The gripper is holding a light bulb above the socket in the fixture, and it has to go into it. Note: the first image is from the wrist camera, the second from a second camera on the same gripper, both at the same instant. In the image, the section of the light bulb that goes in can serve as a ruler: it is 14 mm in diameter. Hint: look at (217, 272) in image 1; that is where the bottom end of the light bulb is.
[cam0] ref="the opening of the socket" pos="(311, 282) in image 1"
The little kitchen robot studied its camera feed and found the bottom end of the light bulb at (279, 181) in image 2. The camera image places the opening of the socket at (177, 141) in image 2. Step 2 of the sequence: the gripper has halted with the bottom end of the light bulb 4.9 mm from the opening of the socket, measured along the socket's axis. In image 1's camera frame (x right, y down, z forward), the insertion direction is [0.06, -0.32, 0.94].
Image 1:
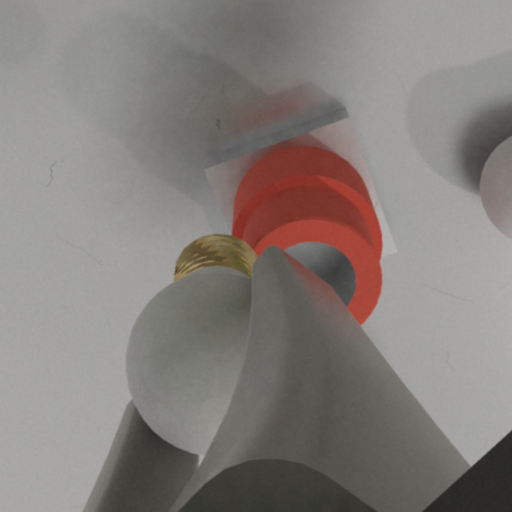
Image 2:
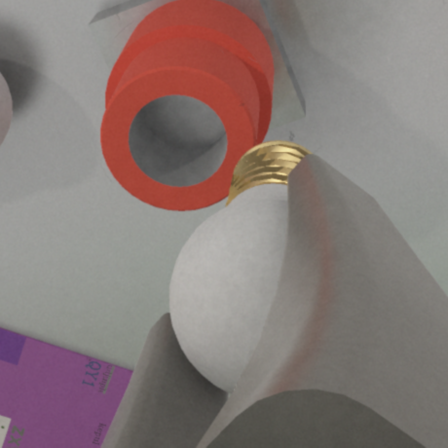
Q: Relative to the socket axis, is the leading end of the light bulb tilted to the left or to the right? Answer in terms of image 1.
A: Left

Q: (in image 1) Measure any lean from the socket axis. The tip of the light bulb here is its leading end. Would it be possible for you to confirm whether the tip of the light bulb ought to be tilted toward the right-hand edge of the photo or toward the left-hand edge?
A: It ought to be tilted toward the right-hand edge.

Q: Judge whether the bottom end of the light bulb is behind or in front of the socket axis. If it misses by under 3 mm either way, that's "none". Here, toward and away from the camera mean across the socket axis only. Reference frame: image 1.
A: In front

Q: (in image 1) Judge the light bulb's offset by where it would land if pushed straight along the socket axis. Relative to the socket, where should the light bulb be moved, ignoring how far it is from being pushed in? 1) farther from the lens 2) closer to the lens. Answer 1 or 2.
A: 1

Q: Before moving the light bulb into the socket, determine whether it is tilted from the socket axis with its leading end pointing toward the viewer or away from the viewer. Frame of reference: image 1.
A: Away

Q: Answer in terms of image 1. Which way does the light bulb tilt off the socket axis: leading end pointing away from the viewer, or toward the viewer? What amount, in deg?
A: Away, 2 deg
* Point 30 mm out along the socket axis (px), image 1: (324, 383)
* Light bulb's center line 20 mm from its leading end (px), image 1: (216, 330)
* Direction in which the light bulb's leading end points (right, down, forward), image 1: [0.02, -0.28, 0.96]
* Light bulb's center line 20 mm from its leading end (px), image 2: (272, 256)
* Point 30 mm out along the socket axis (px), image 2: (148, 240)
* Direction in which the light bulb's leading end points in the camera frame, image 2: [0.09, -0.36, 0.93]
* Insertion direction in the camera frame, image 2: [0.06, -0.32, 0.94]
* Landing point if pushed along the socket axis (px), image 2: (280, 167)
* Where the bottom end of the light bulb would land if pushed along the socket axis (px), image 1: (219, 259)

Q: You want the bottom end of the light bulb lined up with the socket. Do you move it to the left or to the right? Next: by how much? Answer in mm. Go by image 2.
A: Left, 15.6 mm

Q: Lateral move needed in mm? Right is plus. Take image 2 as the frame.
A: -15.6 mm
